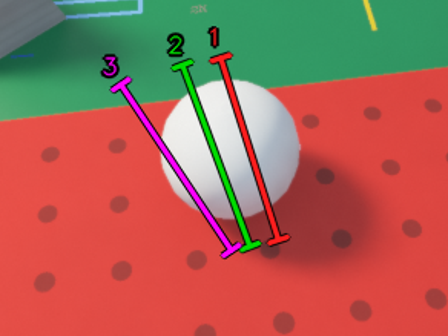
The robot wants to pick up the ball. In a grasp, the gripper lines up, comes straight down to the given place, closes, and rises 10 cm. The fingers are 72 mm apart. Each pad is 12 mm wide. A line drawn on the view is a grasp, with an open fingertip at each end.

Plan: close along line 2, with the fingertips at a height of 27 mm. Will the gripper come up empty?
No.
